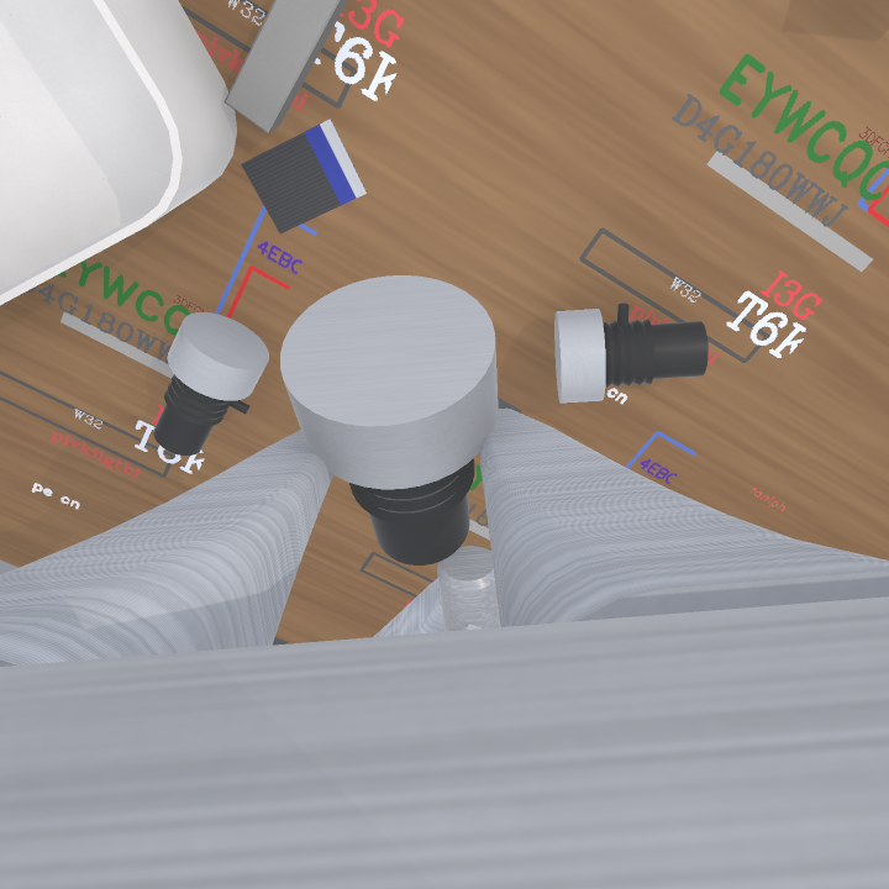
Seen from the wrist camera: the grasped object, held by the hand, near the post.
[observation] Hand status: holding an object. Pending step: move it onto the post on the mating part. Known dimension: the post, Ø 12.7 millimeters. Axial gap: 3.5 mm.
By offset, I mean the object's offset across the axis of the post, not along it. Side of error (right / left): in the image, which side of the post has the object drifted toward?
Left
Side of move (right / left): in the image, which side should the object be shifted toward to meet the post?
Right
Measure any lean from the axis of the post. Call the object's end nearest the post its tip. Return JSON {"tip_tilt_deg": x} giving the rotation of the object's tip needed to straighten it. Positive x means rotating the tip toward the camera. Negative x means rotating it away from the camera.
{"tip_tilt_deg": 19}
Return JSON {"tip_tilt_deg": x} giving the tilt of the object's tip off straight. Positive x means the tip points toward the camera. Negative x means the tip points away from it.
{"tip_tilt_deg": -19}
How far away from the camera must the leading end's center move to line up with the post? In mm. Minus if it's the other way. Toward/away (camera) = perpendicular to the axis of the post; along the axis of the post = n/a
-9.3
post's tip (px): [469, 562]
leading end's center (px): [422, 524]
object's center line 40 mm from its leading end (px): [395, 388]
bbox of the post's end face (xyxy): [443, 545, 495, 580]
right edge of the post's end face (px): [494, 559]
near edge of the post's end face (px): [471, 580]
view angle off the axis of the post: 49 degrees
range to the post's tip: 14.5 cm
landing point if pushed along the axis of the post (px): [424, 537]
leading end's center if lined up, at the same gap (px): [467, 549]
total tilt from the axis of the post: 19 degrees
